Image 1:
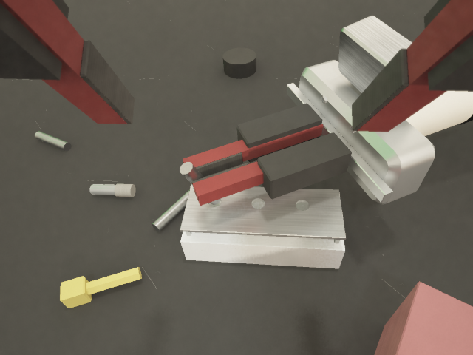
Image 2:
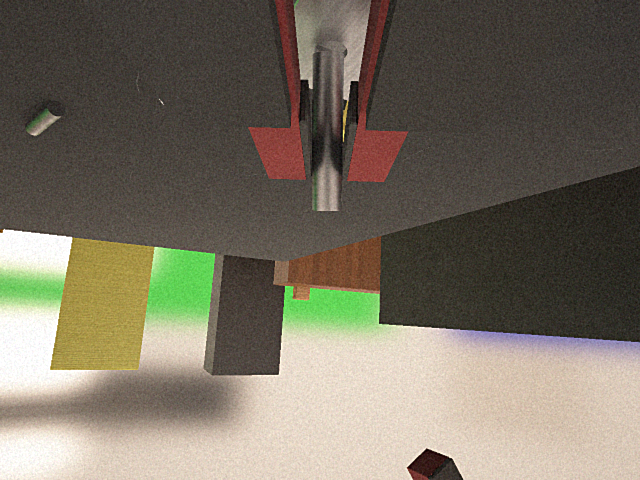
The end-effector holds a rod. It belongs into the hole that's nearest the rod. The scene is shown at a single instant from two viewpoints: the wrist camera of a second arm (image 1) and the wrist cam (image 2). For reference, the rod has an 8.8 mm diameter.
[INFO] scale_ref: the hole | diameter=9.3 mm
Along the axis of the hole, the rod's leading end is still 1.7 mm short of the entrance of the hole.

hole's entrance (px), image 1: (214, 201)
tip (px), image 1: (215, 199)
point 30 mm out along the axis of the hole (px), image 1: (209, 172)
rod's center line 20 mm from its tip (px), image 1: (202, 185)
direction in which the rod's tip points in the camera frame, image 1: [0.36, 0.49, 0.79]
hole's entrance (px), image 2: (330, 51)
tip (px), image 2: (328, 55)
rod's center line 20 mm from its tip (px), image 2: (327, 129)
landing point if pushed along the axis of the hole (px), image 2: (328, 49)
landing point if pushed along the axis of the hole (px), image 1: (215, 200)
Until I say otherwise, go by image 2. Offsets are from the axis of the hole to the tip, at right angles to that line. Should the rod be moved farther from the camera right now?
Yes
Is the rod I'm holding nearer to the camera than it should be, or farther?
It's nearer than it should be.
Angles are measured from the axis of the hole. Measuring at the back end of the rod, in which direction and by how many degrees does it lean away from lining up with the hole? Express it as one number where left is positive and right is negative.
-2.7°
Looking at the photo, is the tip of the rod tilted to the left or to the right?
To the left.
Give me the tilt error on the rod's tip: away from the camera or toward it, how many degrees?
Toward the camera, 20.6°
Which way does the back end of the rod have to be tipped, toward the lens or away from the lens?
Toward the lens
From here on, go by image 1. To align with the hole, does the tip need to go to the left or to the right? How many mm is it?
0.7 mm left
